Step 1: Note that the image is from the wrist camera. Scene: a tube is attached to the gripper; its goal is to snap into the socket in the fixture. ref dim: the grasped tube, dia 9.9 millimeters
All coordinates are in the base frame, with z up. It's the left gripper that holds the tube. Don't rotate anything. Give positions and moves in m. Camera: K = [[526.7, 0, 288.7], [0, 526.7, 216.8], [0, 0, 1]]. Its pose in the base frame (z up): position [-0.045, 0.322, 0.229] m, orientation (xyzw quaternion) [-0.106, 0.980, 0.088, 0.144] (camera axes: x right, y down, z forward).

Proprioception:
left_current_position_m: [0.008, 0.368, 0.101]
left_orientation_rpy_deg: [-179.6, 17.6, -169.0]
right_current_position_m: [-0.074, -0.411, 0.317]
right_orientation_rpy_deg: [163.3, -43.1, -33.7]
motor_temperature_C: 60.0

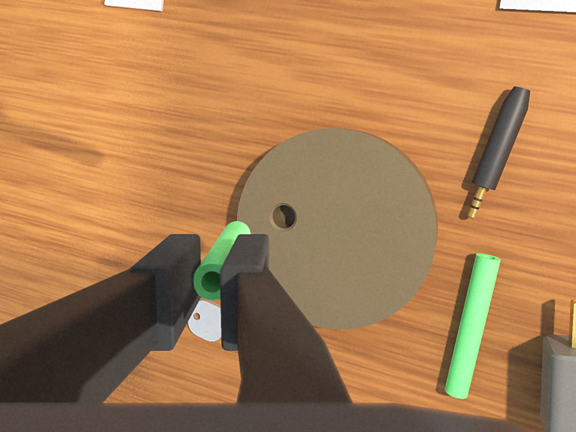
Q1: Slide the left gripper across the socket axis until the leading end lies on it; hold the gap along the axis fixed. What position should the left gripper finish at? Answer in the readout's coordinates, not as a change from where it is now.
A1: [0.005, 0.367, 0.101]
